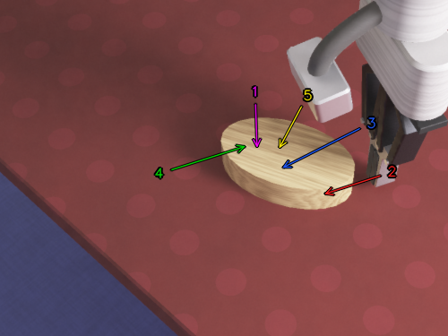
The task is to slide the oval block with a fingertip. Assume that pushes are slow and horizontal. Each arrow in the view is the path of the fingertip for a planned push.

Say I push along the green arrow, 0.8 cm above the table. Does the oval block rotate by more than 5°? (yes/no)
yes
